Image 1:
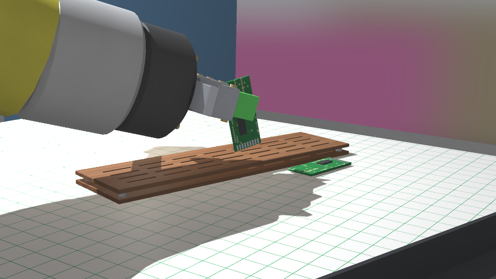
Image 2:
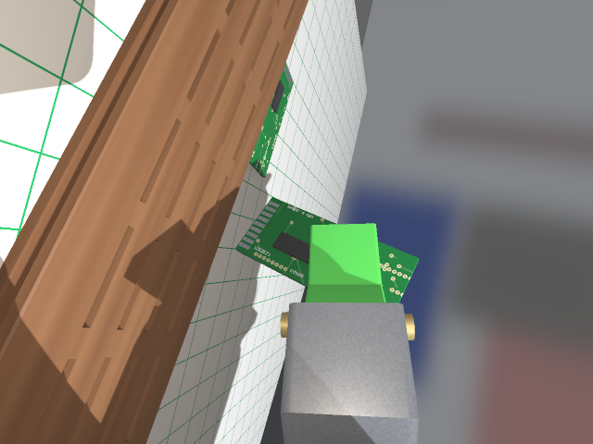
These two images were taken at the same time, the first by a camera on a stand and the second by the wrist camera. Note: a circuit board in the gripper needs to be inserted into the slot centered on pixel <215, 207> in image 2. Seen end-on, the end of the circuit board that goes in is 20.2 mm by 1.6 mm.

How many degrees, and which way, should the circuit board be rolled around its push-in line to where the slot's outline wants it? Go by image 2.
11° counterclockwise.
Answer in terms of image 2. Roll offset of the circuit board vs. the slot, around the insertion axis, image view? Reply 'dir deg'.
cw 11
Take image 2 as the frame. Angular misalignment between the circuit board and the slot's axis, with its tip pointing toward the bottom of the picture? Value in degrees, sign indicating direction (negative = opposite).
-11
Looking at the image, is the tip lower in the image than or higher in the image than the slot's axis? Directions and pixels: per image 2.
Lower
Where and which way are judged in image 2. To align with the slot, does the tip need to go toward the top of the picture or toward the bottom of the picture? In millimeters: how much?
Up, 1.9 mm
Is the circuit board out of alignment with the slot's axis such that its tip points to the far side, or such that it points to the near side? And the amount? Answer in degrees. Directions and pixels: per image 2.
Far side, 7 deg
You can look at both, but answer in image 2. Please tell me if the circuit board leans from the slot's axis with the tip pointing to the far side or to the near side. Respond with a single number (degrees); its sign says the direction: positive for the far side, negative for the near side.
7
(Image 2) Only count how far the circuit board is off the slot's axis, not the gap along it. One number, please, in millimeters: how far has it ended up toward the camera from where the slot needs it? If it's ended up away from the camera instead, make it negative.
-6.4 mm
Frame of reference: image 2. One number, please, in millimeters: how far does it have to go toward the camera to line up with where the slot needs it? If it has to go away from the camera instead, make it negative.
+6.4 mm
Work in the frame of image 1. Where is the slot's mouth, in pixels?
(241, 160)
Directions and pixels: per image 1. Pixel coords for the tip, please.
(247, 147)
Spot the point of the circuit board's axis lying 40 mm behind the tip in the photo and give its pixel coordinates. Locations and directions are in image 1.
(237, 89)
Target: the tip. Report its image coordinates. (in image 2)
(254, 222)
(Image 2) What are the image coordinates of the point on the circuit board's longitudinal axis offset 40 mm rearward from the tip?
(377, 280)
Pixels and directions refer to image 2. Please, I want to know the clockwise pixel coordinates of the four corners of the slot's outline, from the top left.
(226, 175), (228, 178), (204, 241), (201, 239)
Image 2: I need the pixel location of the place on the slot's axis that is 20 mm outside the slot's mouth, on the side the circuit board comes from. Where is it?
(278, 221)
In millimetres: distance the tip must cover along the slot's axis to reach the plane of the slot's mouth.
10.4 mm
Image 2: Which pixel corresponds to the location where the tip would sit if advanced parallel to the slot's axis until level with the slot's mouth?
(224, 216)
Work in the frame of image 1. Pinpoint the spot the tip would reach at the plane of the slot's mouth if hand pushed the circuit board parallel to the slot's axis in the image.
(247, 162)
